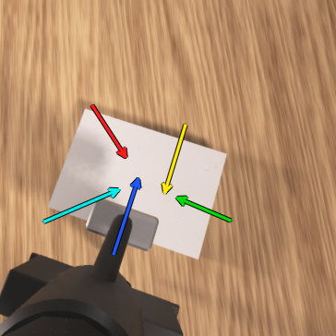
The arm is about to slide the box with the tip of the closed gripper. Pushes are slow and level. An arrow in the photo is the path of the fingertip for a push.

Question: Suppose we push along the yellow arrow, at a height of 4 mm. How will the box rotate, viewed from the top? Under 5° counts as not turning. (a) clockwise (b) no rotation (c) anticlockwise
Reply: a
